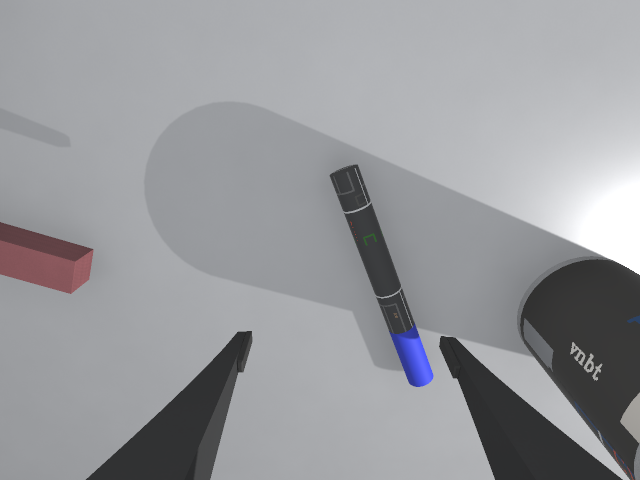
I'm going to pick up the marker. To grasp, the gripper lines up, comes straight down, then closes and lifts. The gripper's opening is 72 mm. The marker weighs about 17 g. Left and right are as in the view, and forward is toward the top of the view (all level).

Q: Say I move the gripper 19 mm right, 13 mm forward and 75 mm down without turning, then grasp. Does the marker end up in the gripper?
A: No
